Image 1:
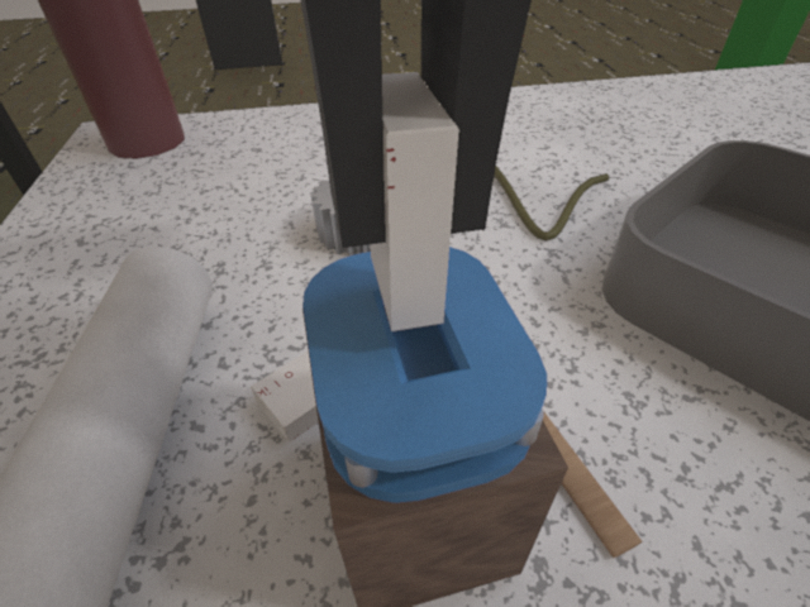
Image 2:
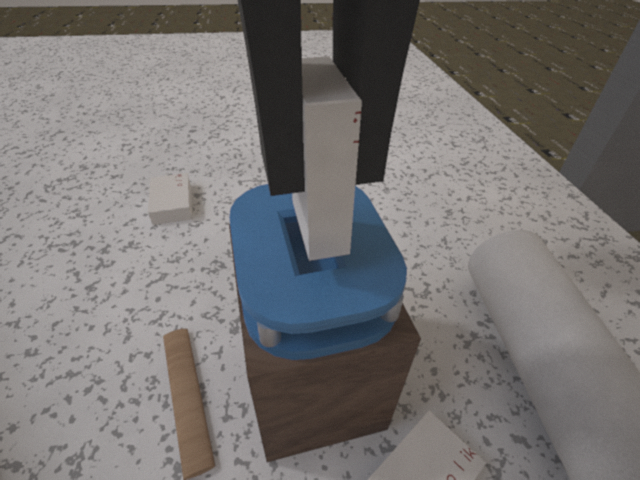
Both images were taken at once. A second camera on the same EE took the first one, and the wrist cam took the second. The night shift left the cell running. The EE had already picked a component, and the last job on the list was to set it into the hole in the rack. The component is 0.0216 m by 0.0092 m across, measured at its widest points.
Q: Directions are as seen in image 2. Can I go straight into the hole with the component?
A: No. Shift the component 2.4 mm left and 3.7 mm away from the camera. Then push it straight in.
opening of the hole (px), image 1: (417, 326)
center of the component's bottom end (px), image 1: (404, 288)
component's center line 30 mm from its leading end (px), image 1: (404, 135)
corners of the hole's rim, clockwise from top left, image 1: (380, 294), (426, 285), (460, 364), (407, 376)
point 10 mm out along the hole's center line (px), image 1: (417, 288)
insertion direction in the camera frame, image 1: [0.02, 0.72, 0.69]
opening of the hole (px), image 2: (309, 237)
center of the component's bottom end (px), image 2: (319, 226)
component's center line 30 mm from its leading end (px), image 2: (318, 106)
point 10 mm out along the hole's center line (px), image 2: (309, 206)
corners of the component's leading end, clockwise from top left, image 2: (292, 202), (327, 198), (349, 255), (309, 261)
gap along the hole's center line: 6.7 mm
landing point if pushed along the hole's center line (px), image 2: (318, 247)
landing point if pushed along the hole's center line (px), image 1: (405, 313)
